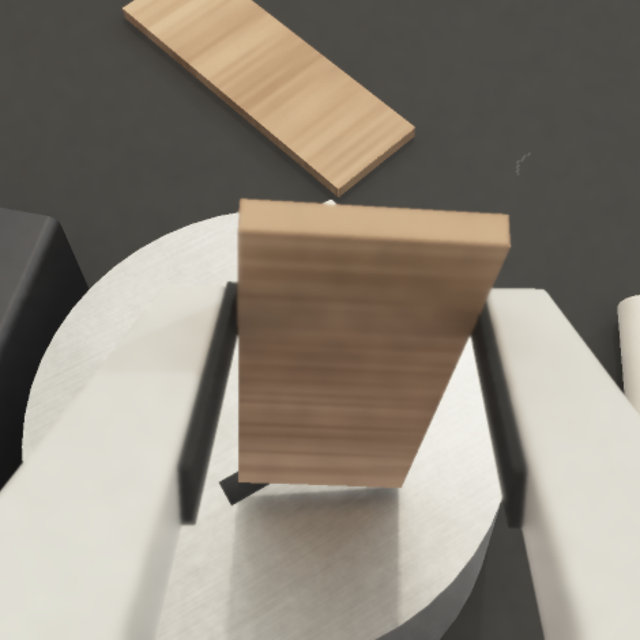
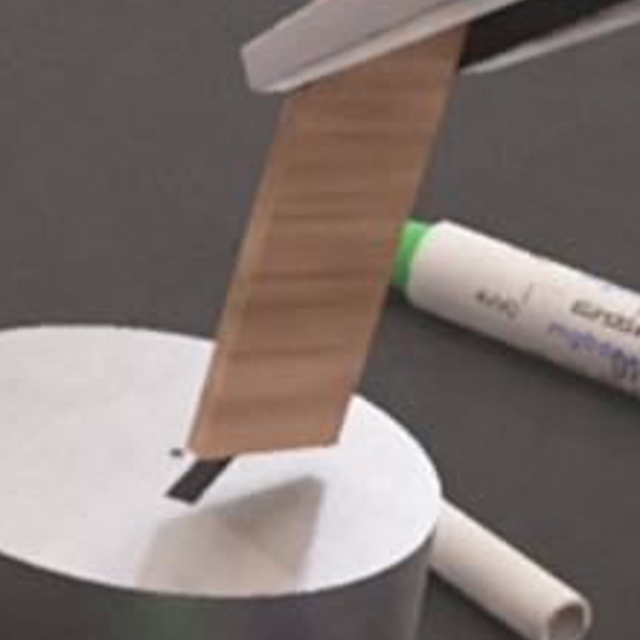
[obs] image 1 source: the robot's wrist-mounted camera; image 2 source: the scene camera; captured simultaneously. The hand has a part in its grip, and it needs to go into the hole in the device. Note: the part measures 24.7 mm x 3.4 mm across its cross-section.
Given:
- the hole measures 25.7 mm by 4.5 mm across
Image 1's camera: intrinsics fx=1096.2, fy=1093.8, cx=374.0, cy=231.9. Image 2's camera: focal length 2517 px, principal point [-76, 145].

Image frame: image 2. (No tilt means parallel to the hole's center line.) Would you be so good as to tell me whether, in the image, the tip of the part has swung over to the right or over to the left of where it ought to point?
It has swung 6.7° over to the left.
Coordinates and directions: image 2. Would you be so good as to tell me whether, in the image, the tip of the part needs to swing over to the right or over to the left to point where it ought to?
It needs to swing 6.7° over to the right.
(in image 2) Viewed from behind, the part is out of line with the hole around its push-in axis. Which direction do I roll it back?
Counterclockwise
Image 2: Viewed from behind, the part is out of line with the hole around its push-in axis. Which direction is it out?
Clockwise
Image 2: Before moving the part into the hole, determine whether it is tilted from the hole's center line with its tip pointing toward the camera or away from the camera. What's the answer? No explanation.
Toward
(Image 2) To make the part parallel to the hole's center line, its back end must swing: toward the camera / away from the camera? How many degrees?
Toward, 1.7 degrees
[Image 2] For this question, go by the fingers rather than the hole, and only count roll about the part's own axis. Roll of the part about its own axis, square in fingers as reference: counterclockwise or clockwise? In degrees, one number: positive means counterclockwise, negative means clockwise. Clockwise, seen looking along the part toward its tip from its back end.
-0.1
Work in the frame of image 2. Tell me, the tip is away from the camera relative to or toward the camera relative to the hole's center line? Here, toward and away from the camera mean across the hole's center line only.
Toward
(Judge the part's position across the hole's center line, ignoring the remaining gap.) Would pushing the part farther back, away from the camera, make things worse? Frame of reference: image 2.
No
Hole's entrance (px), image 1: [297, 452]
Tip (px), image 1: [320, 474]
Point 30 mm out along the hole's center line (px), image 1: [284, 370]
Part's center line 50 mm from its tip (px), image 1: [349, 344]
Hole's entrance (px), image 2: [211, 464]
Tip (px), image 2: [262, 447]
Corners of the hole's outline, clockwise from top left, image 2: [227, 425], [257, 434], [193, 505], [162, 495]
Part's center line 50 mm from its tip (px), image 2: [364, 105]
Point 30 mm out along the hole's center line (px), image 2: [242, 262]
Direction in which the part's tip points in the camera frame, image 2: [-0.22, 0.92, 0.33]
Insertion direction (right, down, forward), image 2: [-0.10, 0.93, 0.34]
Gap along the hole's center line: 4.3 mm
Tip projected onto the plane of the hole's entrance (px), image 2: [257, 475]
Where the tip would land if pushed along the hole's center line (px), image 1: [321, 484]
